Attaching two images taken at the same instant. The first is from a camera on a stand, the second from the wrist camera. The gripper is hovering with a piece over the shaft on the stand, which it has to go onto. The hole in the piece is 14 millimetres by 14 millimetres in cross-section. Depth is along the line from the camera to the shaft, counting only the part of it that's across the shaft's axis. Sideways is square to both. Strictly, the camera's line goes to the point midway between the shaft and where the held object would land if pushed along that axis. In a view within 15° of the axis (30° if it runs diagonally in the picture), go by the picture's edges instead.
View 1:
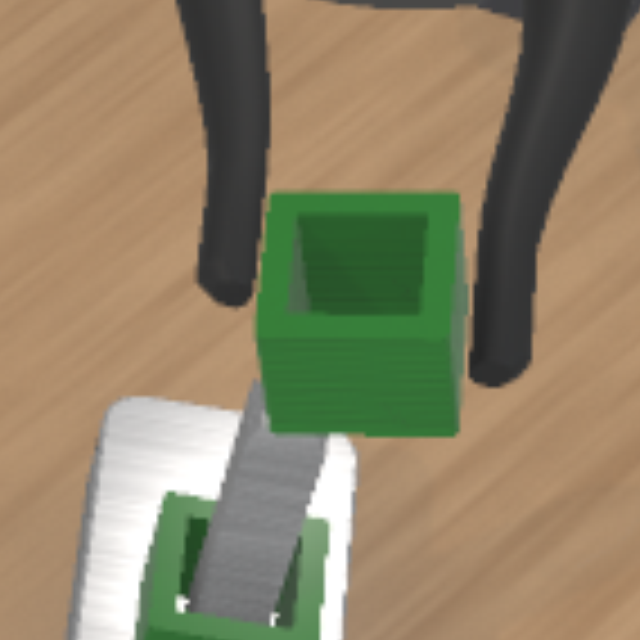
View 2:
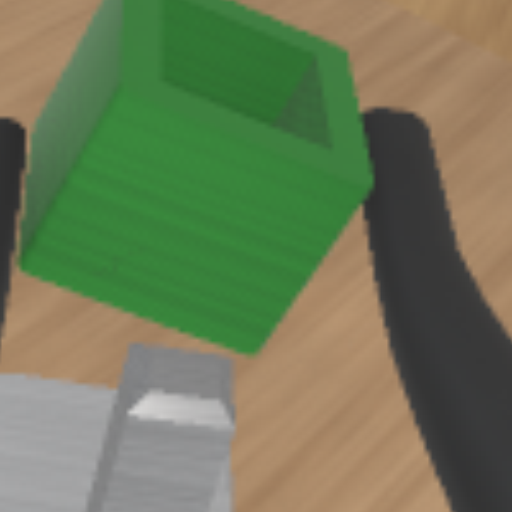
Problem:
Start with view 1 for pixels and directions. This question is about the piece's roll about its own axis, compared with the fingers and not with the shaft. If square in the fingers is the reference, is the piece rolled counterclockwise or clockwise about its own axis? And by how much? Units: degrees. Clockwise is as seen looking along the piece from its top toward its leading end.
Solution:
0°
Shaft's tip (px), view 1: (291, 409)
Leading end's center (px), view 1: (369, 363)
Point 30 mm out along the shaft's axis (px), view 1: (341, 251)
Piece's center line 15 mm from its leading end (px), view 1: (359, 281)
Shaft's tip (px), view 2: (185, 372)
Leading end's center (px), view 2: (139, 238)
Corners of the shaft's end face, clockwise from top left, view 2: (150, 344), (218, 354), (220, 400), (150, 391)
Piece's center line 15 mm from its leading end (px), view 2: (224, 99)
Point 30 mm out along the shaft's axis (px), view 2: (267, 83)
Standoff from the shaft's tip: 12.6 mm
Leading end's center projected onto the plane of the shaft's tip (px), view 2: (111, 351)
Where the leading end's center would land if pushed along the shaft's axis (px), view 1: (347, 428)
